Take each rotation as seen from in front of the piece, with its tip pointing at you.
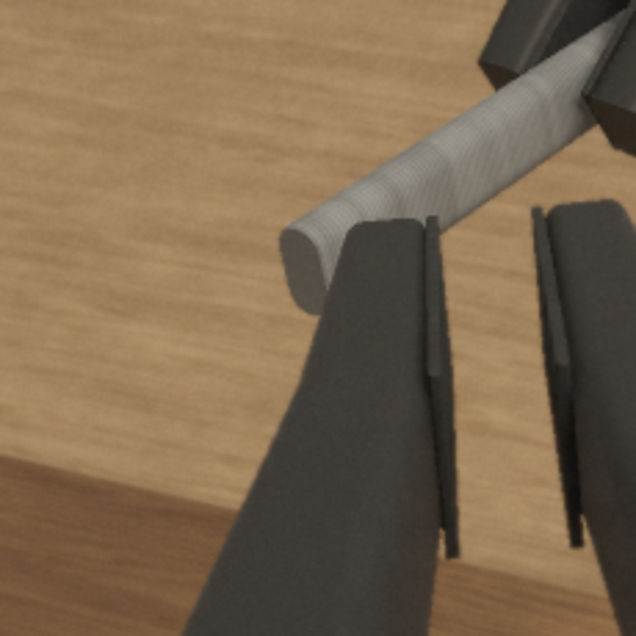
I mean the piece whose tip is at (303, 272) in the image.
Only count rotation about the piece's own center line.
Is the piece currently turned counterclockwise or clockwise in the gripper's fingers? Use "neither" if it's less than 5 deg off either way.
Counterclockwise
